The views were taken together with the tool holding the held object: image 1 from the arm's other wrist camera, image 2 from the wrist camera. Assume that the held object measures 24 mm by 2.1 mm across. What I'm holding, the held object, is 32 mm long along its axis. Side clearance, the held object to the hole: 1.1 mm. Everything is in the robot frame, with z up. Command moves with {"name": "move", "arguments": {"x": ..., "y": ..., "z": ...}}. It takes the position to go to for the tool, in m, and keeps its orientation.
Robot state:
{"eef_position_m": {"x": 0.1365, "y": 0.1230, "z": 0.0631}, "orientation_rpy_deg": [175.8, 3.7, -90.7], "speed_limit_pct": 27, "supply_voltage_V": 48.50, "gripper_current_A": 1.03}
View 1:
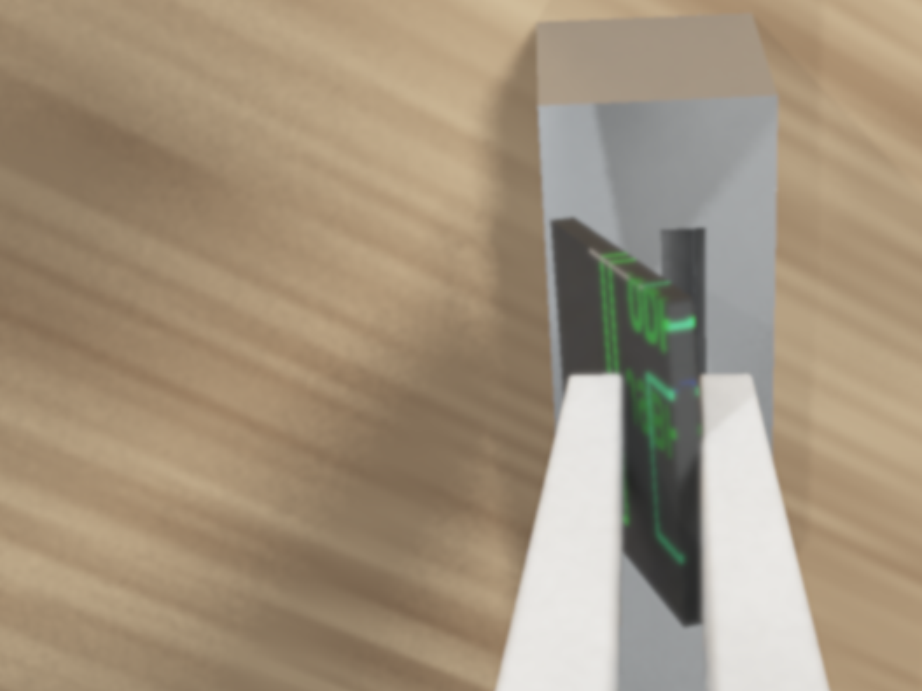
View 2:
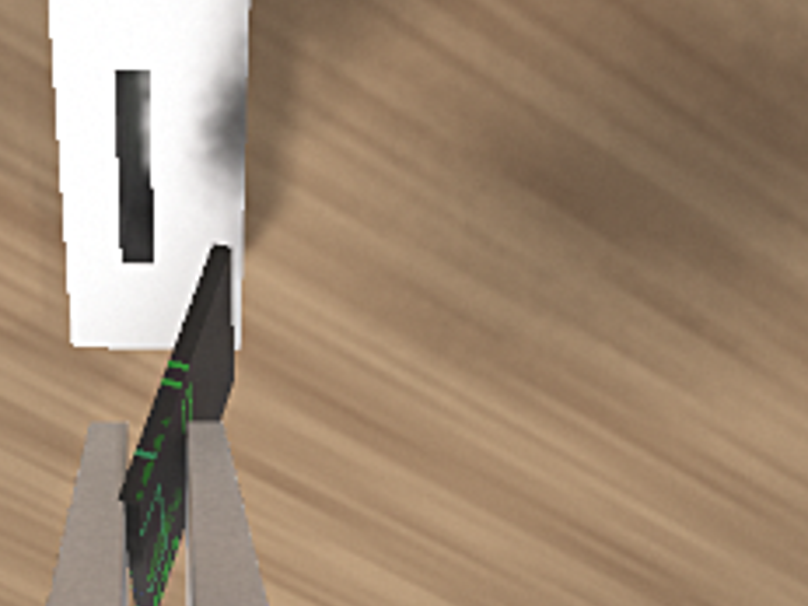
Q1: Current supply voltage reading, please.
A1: 48.50 V

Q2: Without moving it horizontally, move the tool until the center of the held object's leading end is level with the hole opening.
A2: {"name": "move", "arguments": {"x": 0.1365, "y": 0.1230, "z": 0.0480}}

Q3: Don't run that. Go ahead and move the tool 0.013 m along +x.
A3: {"name": "move", "arguments": {"x": 0.1495, "y": 0.1230, "z": 0.0631}}
